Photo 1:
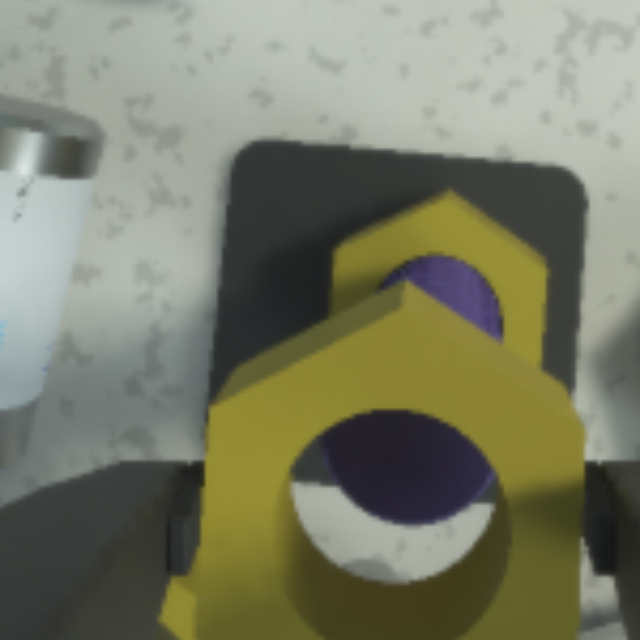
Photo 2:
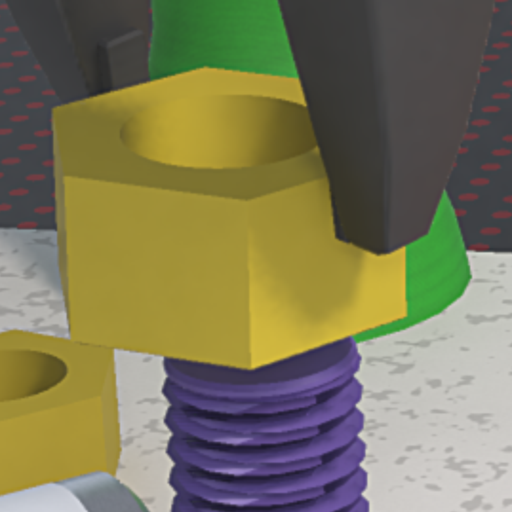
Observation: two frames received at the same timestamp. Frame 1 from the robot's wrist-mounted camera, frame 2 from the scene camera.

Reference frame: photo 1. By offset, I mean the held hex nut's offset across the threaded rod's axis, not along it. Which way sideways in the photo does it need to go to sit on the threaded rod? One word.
right
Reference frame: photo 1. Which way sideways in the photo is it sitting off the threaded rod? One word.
left
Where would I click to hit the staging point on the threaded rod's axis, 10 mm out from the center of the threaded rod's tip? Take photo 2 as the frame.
(254, 269)
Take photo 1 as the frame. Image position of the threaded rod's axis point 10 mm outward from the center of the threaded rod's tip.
(405, 453)
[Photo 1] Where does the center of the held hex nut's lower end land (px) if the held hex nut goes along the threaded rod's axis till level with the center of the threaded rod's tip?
(399, 454)
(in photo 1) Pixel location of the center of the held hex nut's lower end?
(394, 473)
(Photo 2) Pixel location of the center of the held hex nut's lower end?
(229, 292)
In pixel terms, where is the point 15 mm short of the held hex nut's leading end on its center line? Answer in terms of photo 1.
(392, 515)
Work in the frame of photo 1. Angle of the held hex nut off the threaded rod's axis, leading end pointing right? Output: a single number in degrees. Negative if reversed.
-3
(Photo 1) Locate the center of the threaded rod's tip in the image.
(411, 430)
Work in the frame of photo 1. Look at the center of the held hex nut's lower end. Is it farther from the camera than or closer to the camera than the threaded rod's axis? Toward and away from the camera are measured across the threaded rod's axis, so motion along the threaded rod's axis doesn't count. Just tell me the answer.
Farther
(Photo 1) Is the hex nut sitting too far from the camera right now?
Yes
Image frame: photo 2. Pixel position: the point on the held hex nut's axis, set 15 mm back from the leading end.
(226, 173)
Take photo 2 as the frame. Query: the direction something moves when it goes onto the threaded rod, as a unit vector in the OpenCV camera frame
[0.05, 0.96, 0.26]
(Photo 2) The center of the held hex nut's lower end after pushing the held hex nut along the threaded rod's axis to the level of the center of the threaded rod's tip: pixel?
(233, 353)
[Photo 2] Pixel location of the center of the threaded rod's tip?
(260, 348)
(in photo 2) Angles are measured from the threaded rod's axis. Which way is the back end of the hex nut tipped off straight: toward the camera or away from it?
The back end is tipped toward the camera.
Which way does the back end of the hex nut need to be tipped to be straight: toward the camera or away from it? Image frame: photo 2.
The back end needs to be tipped away from the camera.
